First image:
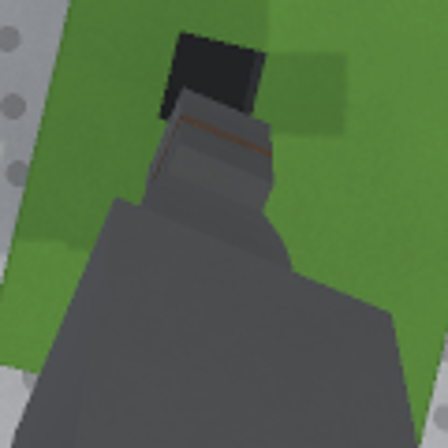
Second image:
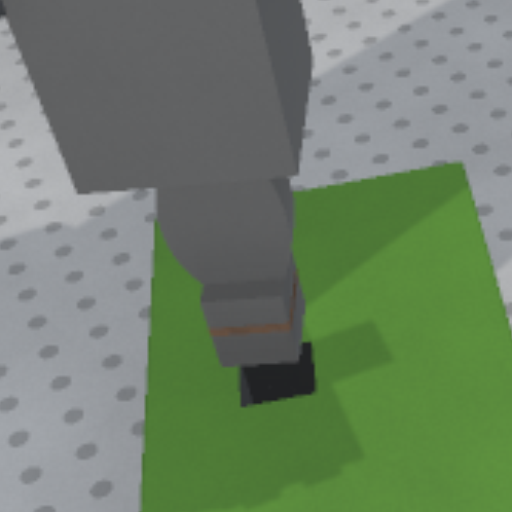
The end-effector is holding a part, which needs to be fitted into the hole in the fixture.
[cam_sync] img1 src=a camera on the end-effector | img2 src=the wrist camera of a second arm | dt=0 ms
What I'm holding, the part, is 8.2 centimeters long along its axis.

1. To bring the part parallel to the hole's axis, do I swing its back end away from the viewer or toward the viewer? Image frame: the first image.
toward
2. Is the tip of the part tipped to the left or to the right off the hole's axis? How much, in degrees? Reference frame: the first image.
right, 1 degree
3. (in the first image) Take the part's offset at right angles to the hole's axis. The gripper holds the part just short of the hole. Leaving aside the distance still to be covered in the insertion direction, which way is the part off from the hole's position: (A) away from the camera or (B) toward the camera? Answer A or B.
A
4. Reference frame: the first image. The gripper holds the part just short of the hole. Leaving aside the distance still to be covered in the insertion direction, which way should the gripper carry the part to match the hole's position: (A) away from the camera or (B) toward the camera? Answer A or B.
B
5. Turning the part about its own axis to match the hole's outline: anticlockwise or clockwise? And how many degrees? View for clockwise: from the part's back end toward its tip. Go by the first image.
anticlockwise, 9 degrees
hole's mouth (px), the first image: (212, 85)
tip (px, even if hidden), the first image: (208, 145)
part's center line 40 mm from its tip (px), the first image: (200, 391)
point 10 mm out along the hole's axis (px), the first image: (212, 120)
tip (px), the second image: (265, 337)
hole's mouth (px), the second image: (276, 373)
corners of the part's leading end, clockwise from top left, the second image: (233, 313), (304, 308), (298, 361), (224, 367)
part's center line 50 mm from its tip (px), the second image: (176, 39)
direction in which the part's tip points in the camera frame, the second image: [0.11, 0.72, 0.68]
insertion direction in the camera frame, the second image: [0.12, 0.77, 0.63]
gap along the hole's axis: 10 mm
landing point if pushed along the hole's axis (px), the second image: (279, 386)
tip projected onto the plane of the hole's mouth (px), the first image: (208, 108)
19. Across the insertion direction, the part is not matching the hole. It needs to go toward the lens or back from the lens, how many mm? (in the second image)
Back from the lens, 3 mm.
